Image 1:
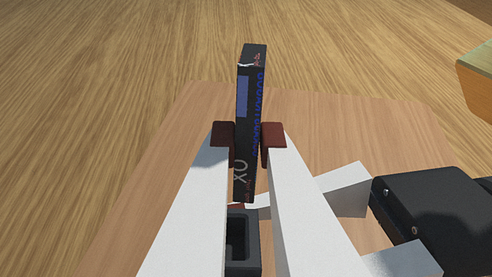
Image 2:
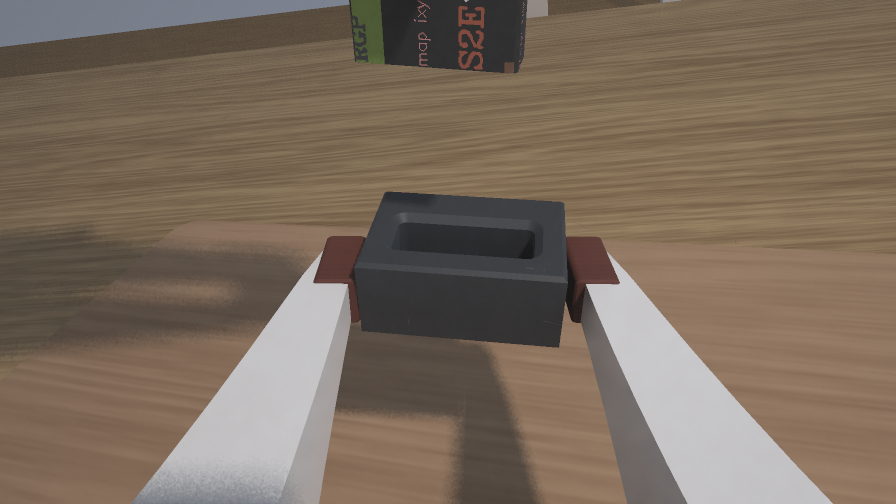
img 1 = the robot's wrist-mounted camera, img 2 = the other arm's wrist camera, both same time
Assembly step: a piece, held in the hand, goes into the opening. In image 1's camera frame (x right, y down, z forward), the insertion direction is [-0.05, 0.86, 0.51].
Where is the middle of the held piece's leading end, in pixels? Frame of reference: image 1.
(245, 182)

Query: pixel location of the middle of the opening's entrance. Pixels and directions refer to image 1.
(235, 235)

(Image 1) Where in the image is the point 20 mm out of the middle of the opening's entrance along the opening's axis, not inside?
(236, 209)

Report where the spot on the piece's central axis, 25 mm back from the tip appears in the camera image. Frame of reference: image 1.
(248, 140)

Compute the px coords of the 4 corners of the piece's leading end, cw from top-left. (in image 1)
(238, 164), (257, 165), (253, 203), (232, 201)

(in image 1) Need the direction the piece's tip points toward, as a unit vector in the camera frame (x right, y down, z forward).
[-0.05, 0.86, 0.51]

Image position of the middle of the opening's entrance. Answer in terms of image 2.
(464, 234)

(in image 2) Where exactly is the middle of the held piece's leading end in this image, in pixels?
(439, 58)

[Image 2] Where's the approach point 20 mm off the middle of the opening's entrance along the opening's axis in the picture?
(464, 158)

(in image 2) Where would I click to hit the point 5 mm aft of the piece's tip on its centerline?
(439, 32)

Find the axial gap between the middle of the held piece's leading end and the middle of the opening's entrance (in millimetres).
43.1

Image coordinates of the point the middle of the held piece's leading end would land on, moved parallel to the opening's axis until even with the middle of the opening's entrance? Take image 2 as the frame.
(442, 242)

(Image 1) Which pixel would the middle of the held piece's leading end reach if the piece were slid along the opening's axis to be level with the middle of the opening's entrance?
(242, 241)

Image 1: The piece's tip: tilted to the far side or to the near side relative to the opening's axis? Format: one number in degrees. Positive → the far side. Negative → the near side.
0

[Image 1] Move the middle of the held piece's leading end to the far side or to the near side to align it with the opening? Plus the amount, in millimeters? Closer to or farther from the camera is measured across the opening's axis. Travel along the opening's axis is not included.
4.5 mm to the far side

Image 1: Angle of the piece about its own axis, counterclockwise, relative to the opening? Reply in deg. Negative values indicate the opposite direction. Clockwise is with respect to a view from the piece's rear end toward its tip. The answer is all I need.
-6

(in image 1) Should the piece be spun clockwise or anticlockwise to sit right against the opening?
anticlockwise

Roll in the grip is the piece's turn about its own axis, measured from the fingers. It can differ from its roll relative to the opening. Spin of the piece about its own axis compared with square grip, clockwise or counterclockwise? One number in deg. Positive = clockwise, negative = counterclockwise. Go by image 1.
+6

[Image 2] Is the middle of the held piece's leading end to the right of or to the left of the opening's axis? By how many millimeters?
5.1 mm left
